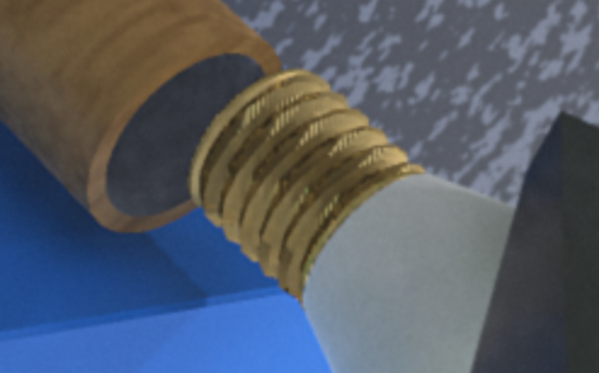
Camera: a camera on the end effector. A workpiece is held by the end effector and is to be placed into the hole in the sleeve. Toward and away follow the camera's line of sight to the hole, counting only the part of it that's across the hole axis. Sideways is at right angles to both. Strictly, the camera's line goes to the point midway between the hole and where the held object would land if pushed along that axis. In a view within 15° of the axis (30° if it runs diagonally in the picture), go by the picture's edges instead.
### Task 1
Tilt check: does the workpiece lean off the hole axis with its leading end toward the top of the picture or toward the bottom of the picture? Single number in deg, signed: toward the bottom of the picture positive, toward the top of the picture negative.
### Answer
1
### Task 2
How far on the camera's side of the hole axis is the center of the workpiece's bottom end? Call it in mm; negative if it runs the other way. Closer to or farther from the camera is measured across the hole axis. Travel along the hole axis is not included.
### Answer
-6.9
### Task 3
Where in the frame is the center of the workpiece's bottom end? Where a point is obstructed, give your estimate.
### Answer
(253, 137)
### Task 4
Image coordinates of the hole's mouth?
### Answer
(187, 136)
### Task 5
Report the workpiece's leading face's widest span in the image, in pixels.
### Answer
164
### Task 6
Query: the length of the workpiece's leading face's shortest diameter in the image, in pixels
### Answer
81
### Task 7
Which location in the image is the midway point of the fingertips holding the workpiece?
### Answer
(477, 301)
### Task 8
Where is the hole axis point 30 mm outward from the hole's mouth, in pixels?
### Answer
(409, 351)
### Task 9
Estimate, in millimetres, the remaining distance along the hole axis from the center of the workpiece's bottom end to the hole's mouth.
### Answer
1.1 mm
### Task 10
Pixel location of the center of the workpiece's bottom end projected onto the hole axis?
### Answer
(195, 143)
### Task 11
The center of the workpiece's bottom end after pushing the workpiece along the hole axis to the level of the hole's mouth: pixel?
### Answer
(246, 130)
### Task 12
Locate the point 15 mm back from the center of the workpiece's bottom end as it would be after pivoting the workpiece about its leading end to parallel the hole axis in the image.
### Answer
(359, 237)
